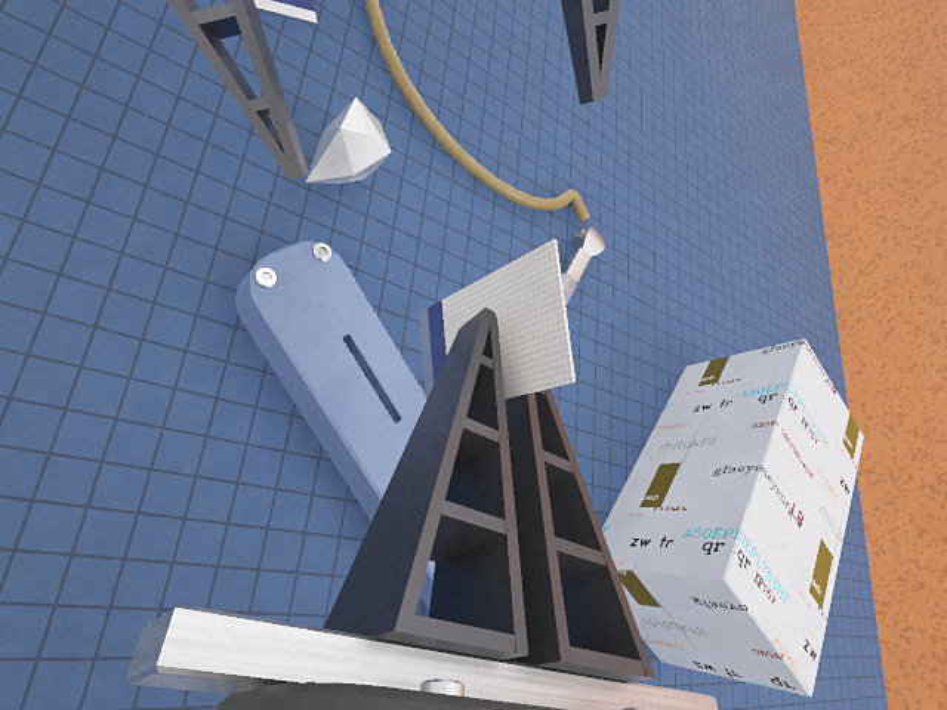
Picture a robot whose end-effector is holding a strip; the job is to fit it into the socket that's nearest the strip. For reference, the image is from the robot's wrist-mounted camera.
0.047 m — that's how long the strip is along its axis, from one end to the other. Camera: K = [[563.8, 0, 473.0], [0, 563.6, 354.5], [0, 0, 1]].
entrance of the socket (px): (372, 379)
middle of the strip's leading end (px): (424, 364)
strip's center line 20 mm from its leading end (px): (473, 345)
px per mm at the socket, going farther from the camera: 3.2
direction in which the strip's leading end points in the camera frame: [-0.59, 0.22, 0.78]
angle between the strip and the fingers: 73.8°

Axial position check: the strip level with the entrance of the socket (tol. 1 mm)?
no
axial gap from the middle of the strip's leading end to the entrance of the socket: 24 mm
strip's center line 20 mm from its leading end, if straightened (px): (473, 345)
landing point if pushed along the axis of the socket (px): (378, 383)
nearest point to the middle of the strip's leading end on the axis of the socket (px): (418, 359)

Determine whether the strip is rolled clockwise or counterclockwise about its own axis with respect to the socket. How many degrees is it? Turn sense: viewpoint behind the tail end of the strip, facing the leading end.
31.7° clockwise

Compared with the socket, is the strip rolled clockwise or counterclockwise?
clockwise

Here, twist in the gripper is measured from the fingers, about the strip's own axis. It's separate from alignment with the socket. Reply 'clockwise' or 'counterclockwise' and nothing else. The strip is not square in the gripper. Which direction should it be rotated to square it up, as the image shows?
clockwise

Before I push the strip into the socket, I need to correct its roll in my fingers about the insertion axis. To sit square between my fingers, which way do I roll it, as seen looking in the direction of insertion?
Clockwise

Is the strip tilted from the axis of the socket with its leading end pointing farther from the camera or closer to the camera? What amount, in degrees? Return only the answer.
0.0°

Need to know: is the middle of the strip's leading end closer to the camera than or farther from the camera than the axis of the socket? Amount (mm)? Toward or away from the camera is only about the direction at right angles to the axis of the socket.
1 mm farther

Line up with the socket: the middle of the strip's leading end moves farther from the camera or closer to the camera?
closer

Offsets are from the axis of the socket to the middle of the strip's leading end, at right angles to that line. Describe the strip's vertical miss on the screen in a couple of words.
Too far down

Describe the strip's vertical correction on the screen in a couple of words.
Move it up
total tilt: 0.0°
